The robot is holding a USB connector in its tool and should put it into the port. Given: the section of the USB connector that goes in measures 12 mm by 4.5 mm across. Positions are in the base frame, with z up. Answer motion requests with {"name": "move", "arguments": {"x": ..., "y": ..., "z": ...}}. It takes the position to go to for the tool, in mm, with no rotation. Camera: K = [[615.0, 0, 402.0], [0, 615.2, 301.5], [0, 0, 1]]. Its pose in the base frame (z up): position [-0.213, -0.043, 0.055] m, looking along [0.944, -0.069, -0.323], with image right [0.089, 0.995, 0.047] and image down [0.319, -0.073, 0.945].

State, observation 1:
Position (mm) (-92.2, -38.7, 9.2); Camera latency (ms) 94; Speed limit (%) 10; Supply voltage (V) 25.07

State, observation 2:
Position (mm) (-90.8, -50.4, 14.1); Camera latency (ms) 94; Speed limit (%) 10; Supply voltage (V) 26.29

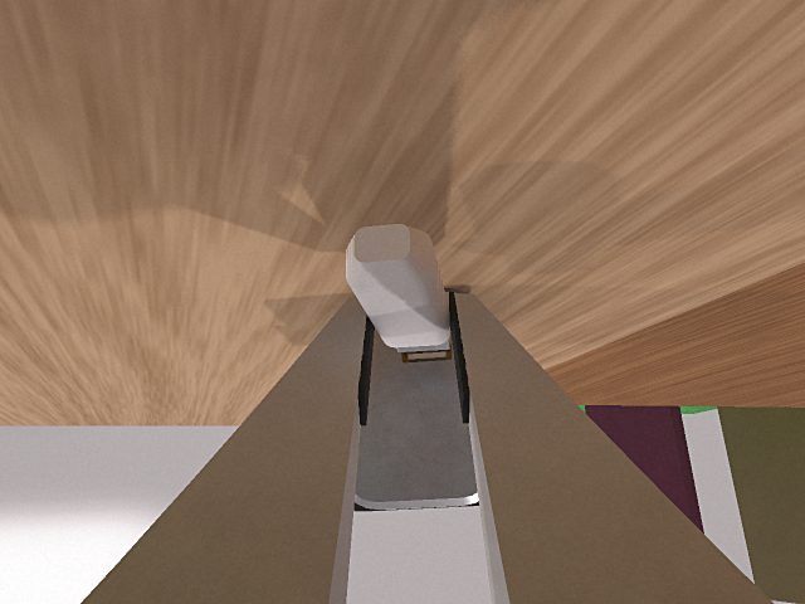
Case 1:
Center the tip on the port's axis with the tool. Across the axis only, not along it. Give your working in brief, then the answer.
Now at (-90.8, -50.4, 14.1)
Move by (0.0, 0.0, -1.2)
x: -90.8 + 0.0 = -90.8
y: -50.4 + 0.0 = -50.4
z: 14.1 - 1.2 = 12.9
Final answer: {"name": "move", "arguments": {"x": -90.8, "y": -50.4, "z": 12.9}}
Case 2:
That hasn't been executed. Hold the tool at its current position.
{"name": "move", "arguments": {"x": -90.8, "y": -50.4, "z": 14.1}}
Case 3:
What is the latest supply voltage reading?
26.29 V
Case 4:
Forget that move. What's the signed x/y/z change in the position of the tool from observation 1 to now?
(1.4, -11.7, 4.9)
